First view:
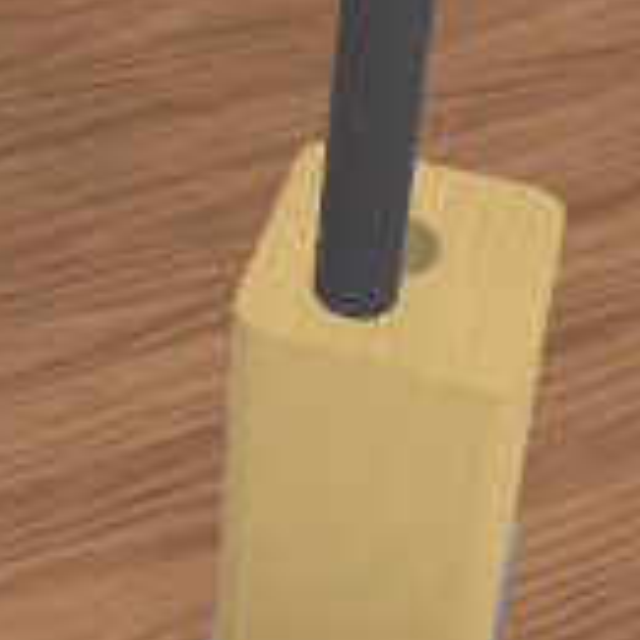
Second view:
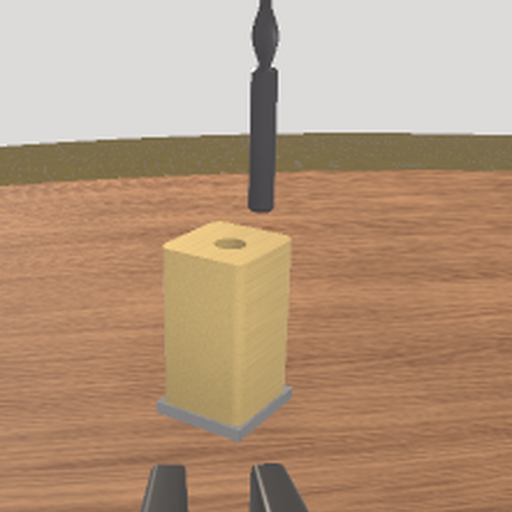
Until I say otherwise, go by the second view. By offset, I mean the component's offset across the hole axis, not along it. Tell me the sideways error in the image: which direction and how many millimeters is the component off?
Right, 9 mm

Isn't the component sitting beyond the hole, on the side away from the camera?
Yes

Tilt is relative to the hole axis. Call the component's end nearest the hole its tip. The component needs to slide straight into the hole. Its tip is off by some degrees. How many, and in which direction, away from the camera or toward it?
2 degrees, toward the camera.

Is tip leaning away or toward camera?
toward

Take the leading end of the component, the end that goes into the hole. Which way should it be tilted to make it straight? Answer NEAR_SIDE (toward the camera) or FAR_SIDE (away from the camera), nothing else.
FAR_SIDE
